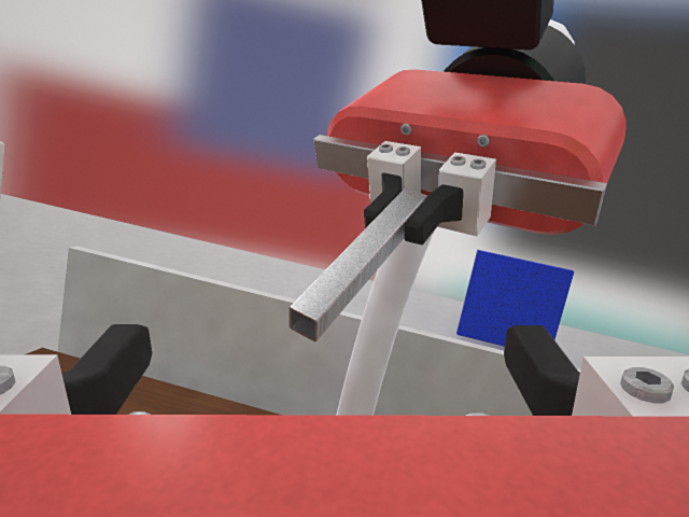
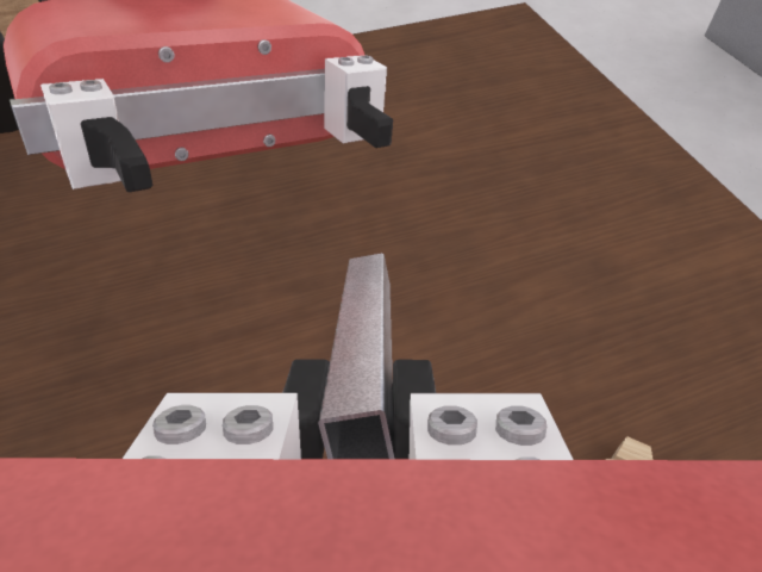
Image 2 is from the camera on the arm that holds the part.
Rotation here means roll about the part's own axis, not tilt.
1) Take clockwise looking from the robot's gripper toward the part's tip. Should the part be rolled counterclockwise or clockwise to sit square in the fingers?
clockwise
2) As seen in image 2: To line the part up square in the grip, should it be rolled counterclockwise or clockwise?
clockwise
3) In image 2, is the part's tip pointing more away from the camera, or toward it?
away
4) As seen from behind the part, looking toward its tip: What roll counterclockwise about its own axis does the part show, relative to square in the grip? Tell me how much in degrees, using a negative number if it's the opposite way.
11
